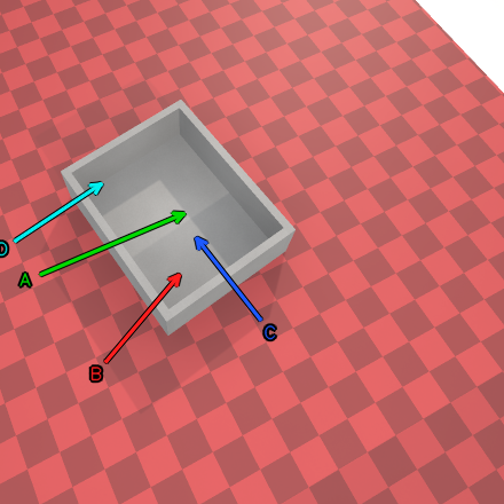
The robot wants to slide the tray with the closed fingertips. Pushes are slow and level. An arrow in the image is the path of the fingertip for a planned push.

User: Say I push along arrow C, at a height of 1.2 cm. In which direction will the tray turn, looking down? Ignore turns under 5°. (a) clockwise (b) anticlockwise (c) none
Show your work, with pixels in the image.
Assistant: The push goes from [260, 319] to [196, 238].
In the image, it goes mostly up.
The center of mass is at [174, 215].
The push's line passes through the center of mass.
Pushing up, through the center of mass, slides it with almost no turn.
Answer: c
